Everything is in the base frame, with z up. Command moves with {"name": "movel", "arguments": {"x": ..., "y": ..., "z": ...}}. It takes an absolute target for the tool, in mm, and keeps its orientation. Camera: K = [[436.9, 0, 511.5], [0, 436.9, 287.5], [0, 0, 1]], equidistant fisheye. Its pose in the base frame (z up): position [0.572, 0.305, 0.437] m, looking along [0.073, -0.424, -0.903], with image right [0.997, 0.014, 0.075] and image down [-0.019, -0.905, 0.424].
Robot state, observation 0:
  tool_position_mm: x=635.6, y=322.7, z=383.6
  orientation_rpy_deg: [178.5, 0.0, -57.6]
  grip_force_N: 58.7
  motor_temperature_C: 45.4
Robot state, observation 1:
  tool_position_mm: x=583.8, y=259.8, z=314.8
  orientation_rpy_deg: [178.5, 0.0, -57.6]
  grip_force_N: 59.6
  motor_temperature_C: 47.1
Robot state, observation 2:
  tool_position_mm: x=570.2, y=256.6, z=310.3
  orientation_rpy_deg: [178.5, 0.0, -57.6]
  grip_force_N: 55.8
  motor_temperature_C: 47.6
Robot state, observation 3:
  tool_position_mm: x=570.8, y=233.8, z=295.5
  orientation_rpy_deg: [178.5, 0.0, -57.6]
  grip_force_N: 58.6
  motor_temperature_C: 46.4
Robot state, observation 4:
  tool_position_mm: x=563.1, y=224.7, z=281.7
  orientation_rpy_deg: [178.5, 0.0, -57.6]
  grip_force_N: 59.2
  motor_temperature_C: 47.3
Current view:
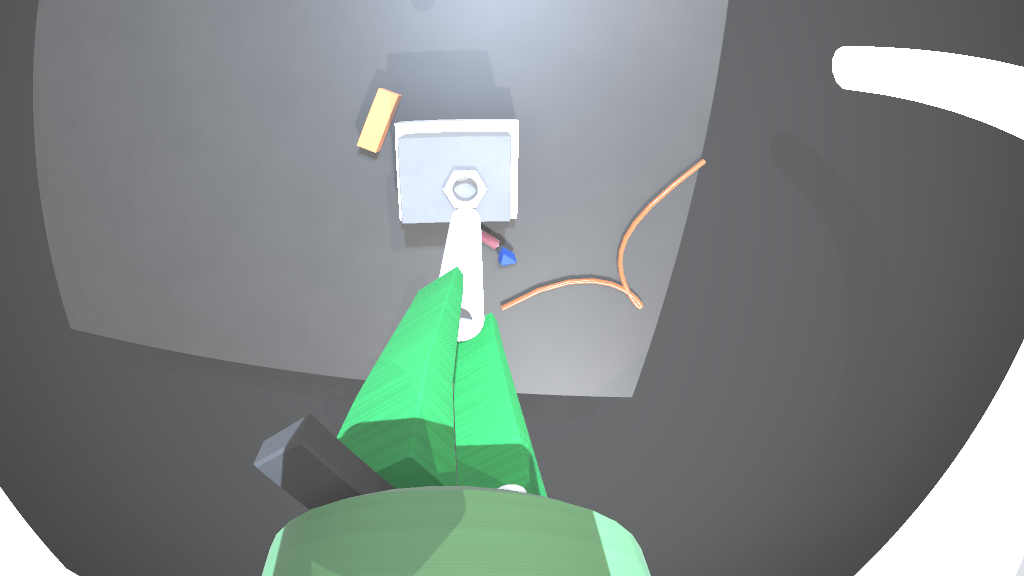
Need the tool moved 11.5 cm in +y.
{"name": "movel", "arguments": {"x": 563.1, "y": 339.7, "z": 281.7}}
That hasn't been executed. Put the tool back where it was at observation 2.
{"name": "movel", "arguments": {"x": 570.2, "y": 256.6, "z": 310.3}}
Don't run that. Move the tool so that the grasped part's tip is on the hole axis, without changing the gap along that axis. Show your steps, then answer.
Now at x=563.1, y=224.7, z=281.7
Move by x=-2.6, y=3.1, z=0.0
x: 563.1 - 2.6 = 560.5
y: 224.7 + 3.1 = 227.8
z: 281.7 + 0.0 = 281.7
Answer: {"name": "movel", "arguments": {"x": 560.5, "y": 227.8, "z": 281.7}}
